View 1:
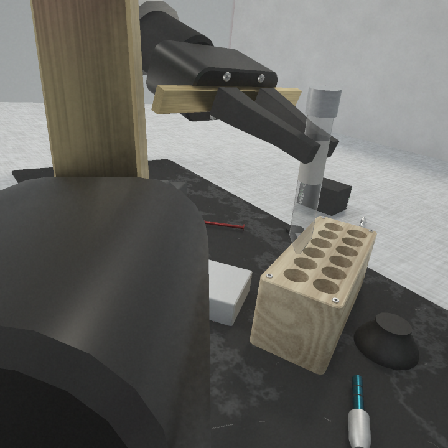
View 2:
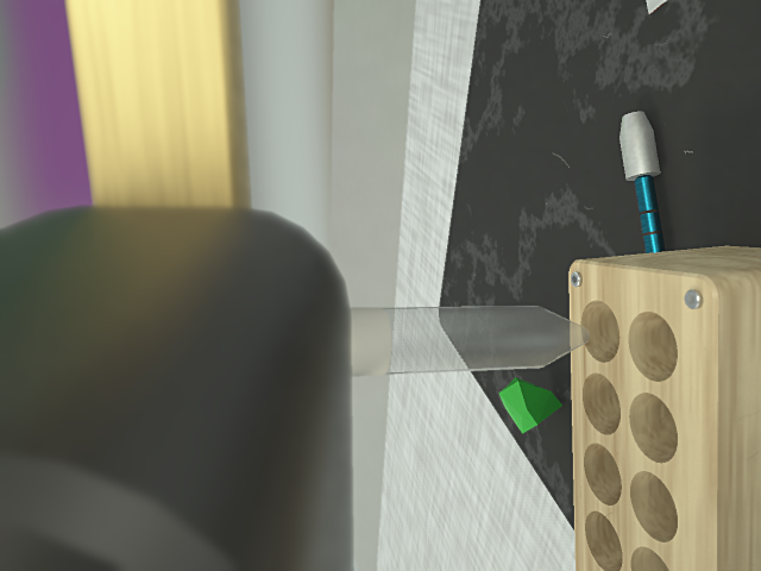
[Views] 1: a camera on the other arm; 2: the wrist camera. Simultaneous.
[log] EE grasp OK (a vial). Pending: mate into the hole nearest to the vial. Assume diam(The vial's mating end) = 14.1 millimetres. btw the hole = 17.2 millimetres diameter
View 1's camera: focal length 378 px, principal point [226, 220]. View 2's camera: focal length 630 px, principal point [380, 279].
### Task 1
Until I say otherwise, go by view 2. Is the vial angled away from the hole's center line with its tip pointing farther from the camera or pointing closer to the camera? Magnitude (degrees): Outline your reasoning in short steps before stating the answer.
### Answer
If it were straight, the vial would be seen about 56° from end-on
It's seen about 55° from end-on
Its rear end leans 56 - 55 = 1° closer to the camera, so its tip points farther from the camera
Final answer: 1° farther
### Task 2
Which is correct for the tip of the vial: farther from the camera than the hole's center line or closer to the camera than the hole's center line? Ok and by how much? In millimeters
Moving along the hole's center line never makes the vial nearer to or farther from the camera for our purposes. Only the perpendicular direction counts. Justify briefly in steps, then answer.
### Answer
View 2: tip at [585, 335], hole at [651, 346]
View 1: tip at [297, 252], hole at [296, 275]
Let g be the gap along the axis, d the offset away from view 2's camera, and s the offset downward in view 2
s ≈ -4.8 mm
In view 2 it looks 13.7 mm out along the axis: 0.78 g + 0.62 d + 0.01 s = 13.7
In view 1 it looks -1.9 mm across the axis (right is positive): 1.0 d - 0.05 s = -1.9
Solving: g = 19.3 mm, d = -2.1 mm
Final answer: 2.1 mm closer
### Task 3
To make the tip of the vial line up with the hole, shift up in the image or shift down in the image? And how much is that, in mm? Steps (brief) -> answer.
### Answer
Tip at [585, 335], hole at [651, 346]
Gap along the axis ≈ 19.3 mm
Pushed straight in, it lands at [653, 326]
Its miss has a component of 19.9 px up in the image
Scale that way ≈ 4.16 px/mm
Offset = 19.9 / 4.16 = 4.8 mm
Final answer: 4.8 mm down
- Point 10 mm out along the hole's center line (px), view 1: [298, 262]
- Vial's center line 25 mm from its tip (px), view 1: [303, 218]
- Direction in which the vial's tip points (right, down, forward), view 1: [-0.05, 0.88, 0.47]
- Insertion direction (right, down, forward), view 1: [-0.11, 0.91, 0.40]
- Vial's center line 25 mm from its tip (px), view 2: [488, 338]
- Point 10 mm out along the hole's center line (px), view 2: [617, 351]
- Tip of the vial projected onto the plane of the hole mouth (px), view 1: [292, 278]
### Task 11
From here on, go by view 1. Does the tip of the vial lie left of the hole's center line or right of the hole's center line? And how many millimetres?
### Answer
1.9 mm left
